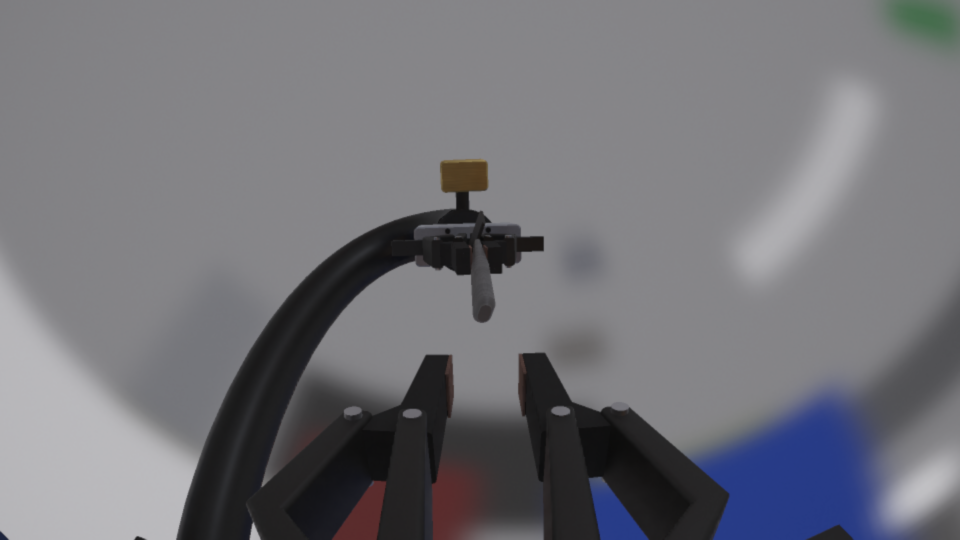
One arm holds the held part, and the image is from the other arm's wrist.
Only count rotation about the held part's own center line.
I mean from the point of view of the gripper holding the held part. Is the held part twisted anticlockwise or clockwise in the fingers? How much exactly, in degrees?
19° anticlockwise
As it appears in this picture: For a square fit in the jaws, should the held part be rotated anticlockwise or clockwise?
anticlockwise
